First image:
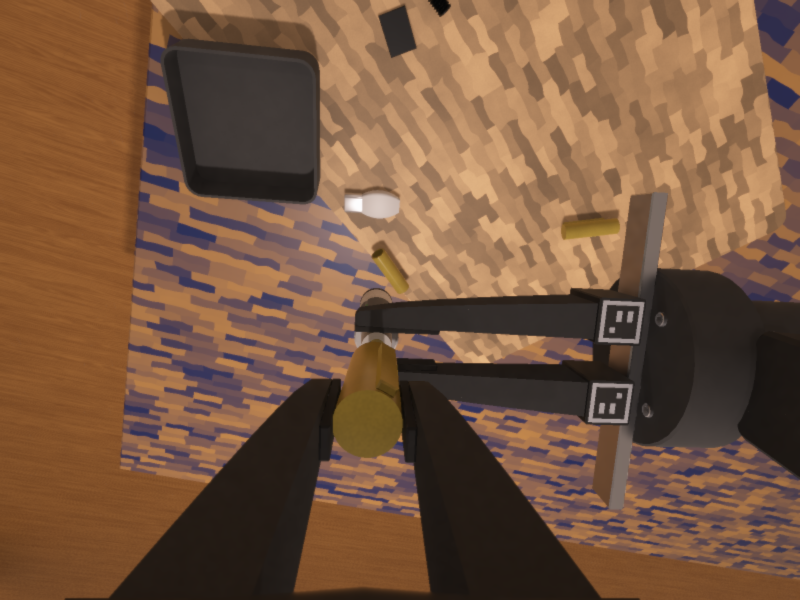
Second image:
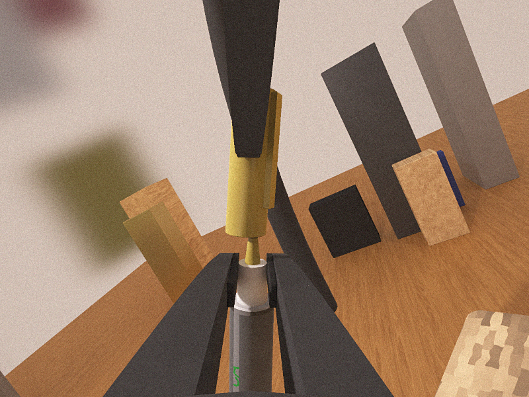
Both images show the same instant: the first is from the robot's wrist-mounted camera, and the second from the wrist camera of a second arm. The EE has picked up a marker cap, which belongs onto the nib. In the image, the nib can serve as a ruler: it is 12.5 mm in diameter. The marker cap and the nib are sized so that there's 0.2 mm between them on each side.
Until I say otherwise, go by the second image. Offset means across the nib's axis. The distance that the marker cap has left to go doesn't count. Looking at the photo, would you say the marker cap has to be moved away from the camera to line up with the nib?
No
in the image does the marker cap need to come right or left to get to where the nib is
right
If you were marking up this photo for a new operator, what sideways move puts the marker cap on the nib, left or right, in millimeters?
Right, 2.9 mm
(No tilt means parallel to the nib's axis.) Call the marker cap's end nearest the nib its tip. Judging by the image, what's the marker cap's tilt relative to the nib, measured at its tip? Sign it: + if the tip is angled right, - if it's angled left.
-3°
